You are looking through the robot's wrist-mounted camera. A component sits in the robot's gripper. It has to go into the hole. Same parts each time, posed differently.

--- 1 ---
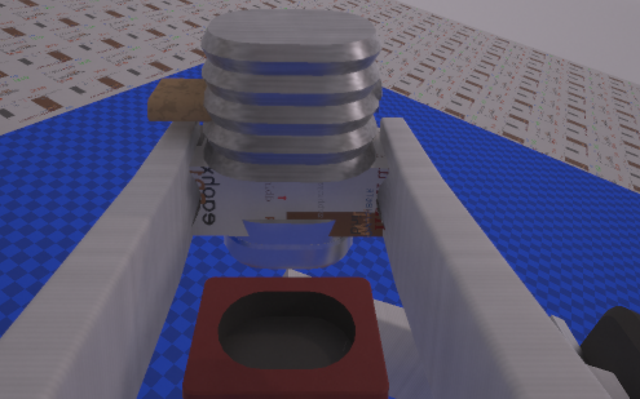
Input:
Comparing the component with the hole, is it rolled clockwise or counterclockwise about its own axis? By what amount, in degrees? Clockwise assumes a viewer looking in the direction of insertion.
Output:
0.0 deg
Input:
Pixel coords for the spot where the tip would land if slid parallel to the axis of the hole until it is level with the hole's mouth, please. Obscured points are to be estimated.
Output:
[287, 326]

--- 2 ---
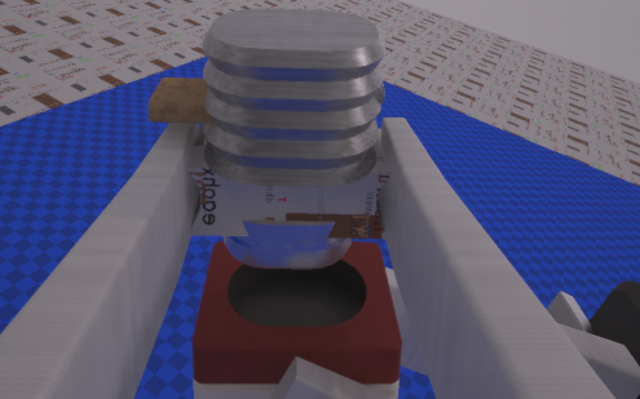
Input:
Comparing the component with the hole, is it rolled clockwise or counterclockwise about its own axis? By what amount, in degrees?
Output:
0.0 deg
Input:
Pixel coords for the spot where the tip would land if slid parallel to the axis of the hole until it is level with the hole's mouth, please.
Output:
[286, 287]

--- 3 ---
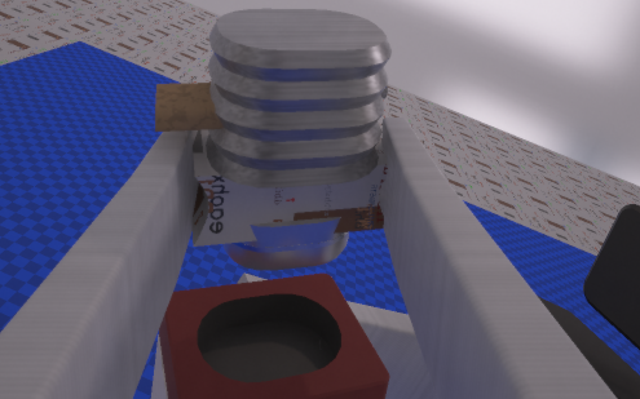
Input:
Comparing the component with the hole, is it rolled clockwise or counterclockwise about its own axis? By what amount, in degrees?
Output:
7.2 deg clockwise
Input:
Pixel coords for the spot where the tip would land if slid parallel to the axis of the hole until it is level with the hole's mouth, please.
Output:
[273, 309]

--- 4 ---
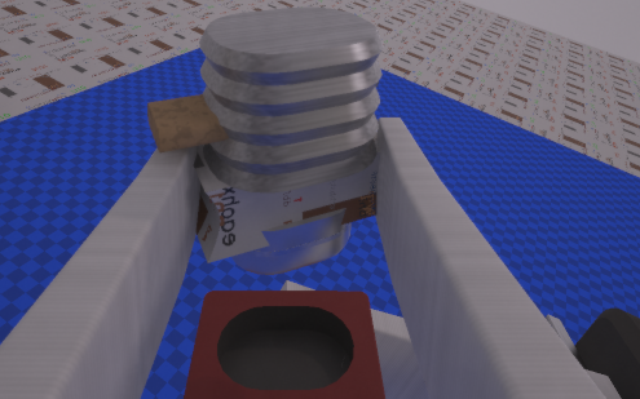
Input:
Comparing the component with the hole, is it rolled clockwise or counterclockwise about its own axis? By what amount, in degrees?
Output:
23.3 deg counterclockwise
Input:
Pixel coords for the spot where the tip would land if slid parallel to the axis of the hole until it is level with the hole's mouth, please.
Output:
[287, 336]

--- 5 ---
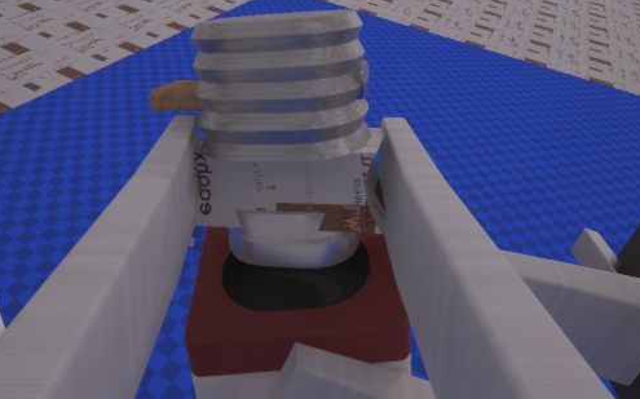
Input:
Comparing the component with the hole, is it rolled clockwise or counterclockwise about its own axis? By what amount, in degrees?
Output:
15.0 deg clockwise
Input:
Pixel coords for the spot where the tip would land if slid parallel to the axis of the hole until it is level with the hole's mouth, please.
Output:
[295, 256]

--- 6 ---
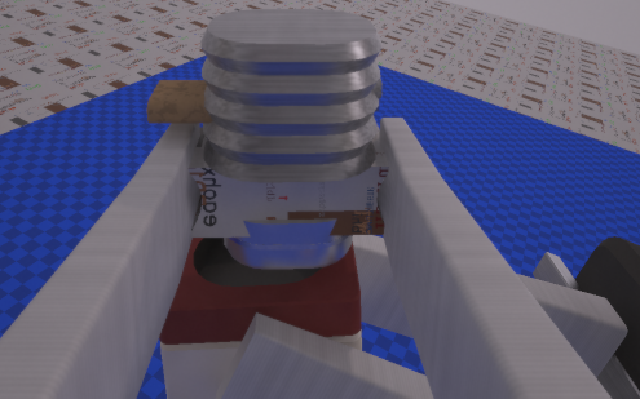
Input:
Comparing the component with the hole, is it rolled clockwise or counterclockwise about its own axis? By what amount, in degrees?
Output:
2.0 deg counterclockwise
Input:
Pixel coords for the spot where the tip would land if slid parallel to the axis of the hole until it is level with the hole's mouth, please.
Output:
[289, 262]

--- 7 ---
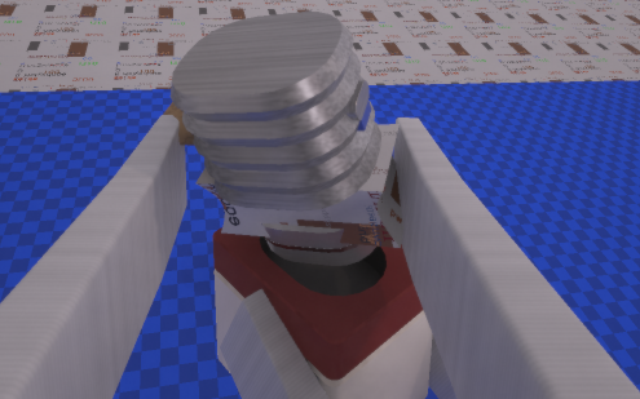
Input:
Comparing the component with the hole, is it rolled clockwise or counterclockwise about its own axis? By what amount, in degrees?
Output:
28.2 deg counterclockwise
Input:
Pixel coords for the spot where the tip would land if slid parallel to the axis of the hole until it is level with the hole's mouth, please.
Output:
[325, 244]
